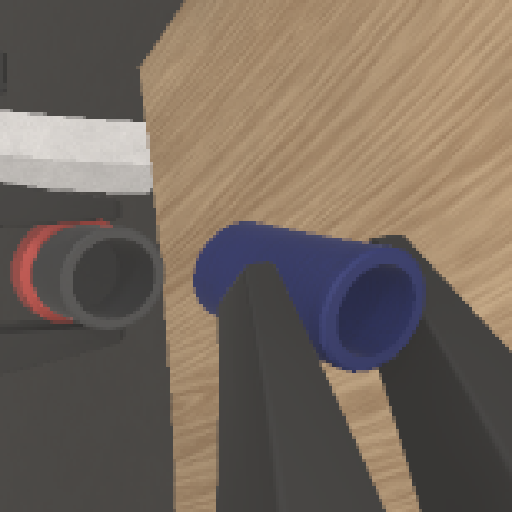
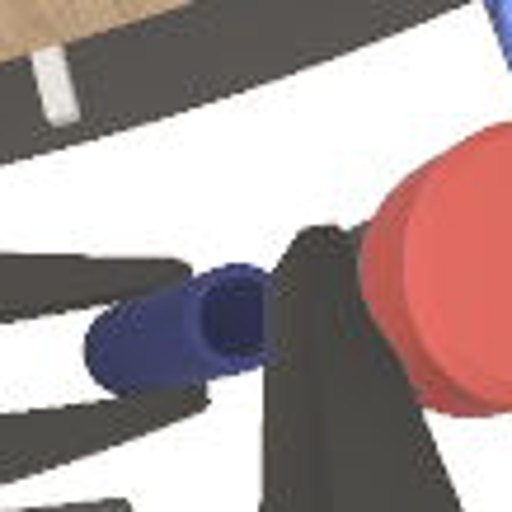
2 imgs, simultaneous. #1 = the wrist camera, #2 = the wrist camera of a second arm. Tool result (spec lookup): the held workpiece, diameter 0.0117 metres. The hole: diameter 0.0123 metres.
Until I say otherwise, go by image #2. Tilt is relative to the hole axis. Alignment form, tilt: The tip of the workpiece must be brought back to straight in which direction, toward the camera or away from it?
The tip must be brought back 7° toward the camera.

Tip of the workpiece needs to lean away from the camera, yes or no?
No

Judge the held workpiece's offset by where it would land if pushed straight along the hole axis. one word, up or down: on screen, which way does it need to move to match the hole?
down

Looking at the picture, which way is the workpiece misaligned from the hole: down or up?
Up

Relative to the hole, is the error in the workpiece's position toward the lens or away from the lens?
Away from the lens
